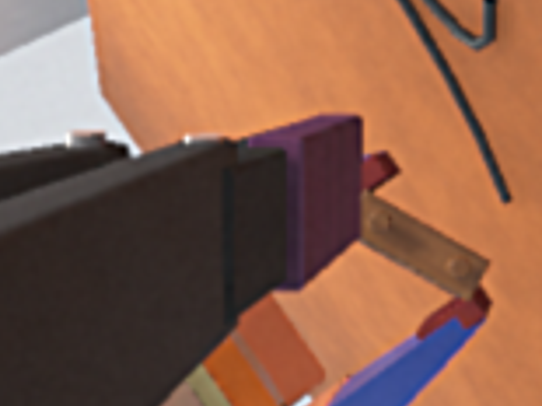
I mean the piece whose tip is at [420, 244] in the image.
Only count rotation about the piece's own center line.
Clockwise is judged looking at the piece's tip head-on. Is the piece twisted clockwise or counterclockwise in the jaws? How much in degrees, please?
Counterclockwise, 24.6°
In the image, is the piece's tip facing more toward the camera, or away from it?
Toward
